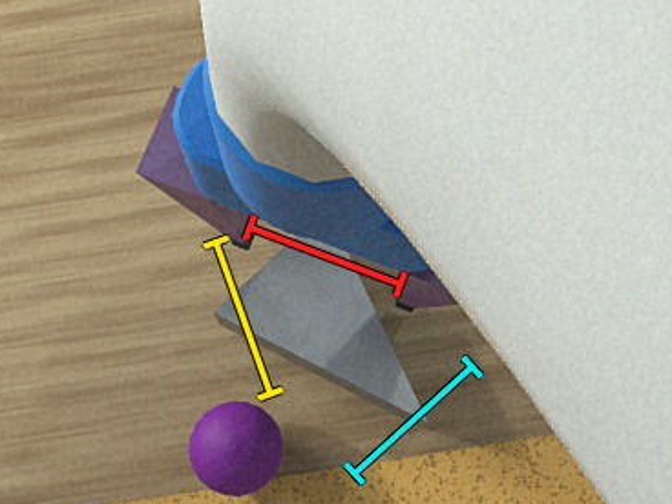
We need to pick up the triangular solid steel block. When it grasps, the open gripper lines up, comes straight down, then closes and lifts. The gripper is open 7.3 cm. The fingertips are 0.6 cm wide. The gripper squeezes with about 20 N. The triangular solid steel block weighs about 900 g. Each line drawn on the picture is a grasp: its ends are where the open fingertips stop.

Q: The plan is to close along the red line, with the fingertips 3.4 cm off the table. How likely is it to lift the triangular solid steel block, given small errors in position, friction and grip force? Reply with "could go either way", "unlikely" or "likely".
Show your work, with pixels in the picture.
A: Open fingertips: [249, 227] and [400, 284]
Way in: clear.
Between the pads: nothing. They close 0.2 cm short of it.
Answer: unlikely
